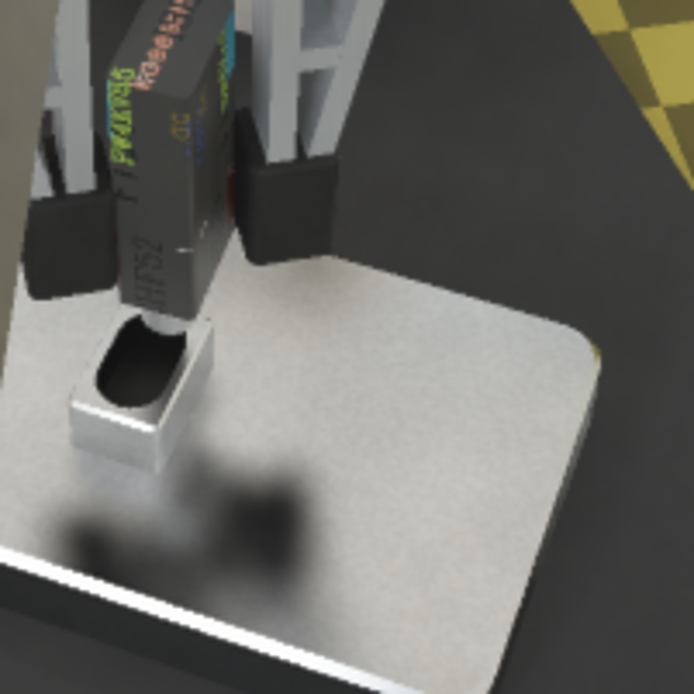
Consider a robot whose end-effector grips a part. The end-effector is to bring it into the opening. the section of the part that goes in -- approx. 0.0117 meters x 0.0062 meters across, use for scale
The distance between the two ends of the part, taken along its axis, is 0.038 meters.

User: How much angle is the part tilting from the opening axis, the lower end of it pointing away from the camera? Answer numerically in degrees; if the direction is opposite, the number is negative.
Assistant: 0.0
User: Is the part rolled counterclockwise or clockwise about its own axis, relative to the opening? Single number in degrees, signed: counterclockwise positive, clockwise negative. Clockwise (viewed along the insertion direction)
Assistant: 2.9
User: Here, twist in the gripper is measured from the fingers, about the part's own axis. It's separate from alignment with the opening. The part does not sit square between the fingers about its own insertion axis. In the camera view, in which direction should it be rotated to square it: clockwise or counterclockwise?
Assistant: Counterclockwise
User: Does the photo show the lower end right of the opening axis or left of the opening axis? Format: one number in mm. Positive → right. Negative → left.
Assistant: 4
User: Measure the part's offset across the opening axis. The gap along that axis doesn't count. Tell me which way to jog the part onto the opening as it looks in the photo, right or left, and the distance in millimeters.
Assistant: Left, 4 millimeters
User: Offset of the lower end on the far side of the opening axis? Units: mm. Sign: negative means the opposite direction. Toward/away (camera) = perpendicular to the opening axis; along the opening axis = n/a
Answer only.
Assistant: 2
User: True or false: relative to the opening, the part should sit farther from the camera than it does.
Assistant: False
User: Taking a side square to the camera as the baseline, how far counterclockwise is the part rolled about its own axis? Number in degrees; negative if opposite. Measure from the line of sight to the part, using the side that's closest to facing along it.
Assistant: -20.6
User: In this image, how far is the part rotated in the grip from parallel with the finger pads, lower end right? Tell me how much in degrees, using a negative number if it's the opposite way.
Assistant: 1.0
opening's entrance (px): (141, 359)
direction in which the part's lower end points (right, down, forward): [0.00, 0.71, 0.70]
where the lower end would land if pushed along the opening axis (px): (180, 344)
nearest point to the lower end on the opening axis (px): (139, 309)
